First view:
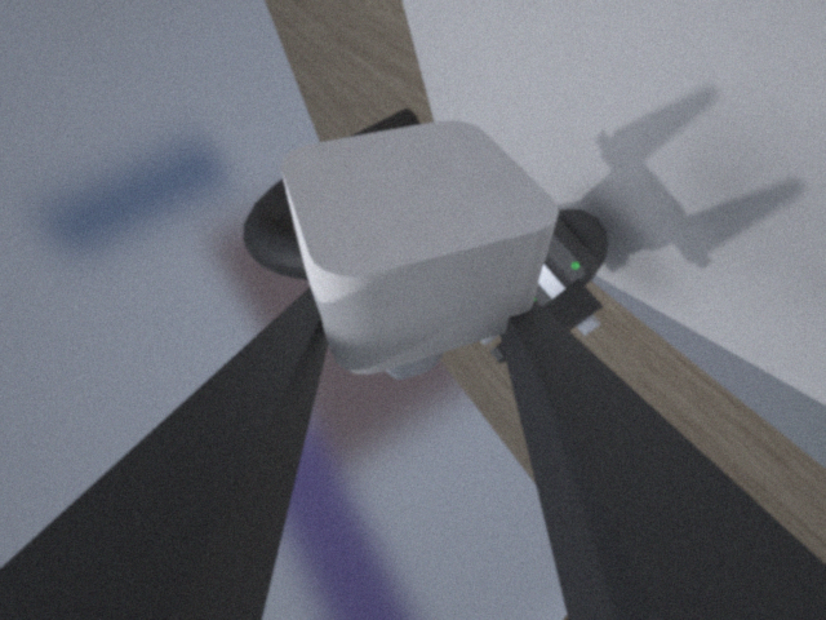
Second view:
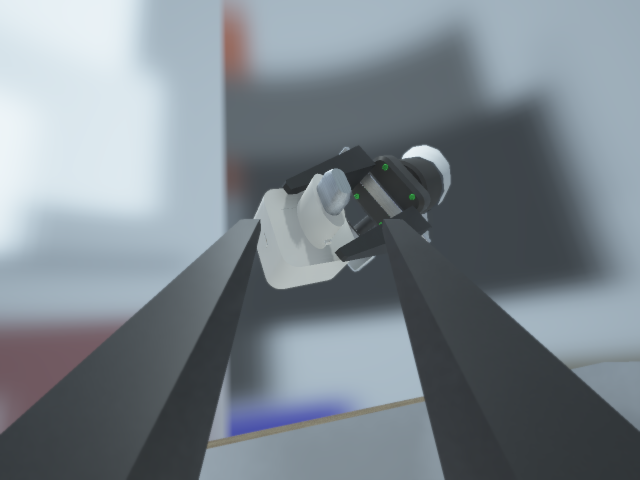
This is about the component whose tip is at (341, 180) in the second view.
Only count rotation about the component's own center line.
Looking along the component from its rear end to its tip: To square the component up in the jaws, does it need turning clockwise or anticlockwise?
clockwise

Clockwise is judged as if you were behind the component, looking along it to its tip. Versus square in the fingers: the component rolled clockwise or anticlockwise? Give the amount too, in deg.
anticlockwise, 21 deg

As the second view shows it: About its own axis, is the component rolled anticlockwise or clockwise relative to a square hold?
clockwise
